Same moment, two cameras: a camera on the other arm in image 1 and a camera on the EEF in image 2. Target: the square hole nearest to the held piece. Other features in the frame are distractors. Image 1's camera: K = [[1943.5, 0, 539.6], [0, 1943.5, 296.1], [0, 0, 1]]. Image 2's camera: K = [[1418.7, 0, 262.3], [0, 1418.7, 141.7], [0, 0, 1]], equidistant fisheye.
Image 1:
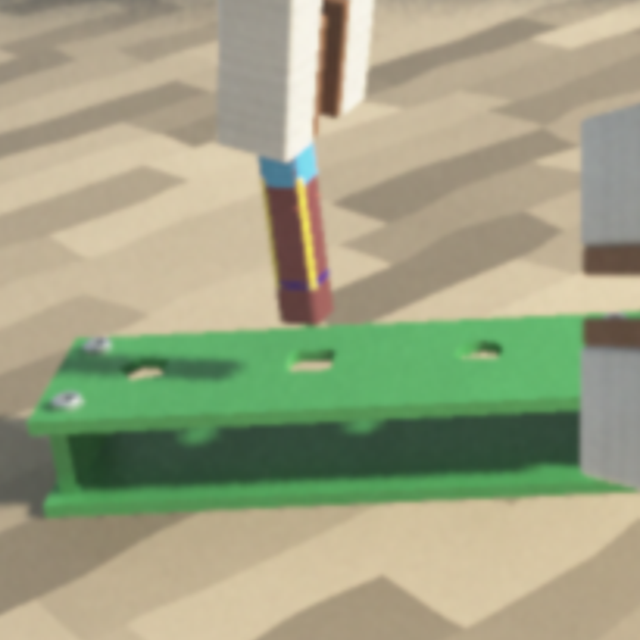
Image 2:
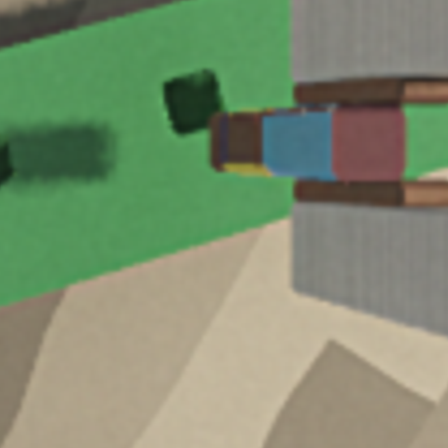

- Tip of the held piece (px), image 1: (307, 315)
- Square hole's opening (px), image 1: (310, 359)
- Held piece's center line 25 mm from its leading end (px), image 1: (288, 176)
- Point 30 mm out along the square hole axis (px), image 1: (289, 198)
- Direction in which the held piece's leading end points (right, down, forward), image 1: [0.07, 0.91, 0.41]
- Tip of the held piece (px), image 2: (238, 142)
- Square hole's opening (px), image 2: (193, 102)
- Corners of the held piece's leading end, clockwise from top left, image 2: (209, 112), (266, 112), (266, 171), (209, 171)
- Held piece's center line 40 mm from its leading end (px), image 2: (341, 142)
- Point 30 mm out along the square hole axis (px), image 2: (254, 95)
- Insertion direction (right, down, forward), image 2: [-0.28, 0.00, 0.96]
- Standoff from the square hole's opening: 11.2 mm
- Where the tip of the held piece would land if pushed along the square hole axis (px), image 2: (216, 142)
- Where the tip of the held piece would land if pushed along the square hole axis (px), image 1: (314, 374)
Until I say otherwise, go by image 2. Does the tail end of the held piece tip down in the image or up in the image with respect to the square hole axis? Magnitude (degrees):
0.0°
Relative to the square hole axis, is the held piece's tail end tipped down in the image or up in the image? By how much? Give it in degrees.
0.0°
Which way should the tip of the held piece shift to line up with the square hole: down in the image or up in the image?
Up
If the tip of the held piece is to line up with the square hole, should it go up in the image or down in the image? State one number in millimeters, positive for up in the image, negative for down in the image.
5.3
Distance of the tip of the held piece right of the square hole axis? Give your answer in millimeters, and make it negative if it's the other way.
3.1
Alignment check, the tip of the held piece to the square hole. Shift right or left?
Left
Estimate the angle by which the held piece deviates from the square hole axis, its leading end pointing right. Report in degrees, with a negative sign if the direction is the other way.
0.0
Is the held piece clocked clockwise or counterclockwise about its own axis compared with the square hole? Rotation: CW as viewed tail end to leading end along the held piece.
Clockwise
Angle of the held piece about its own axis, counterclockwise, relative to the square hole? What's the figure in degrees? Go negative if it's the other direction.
-15.8
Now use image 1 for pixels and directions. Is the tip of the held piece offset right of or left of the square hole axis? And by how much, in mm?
Right, 0.4 mm
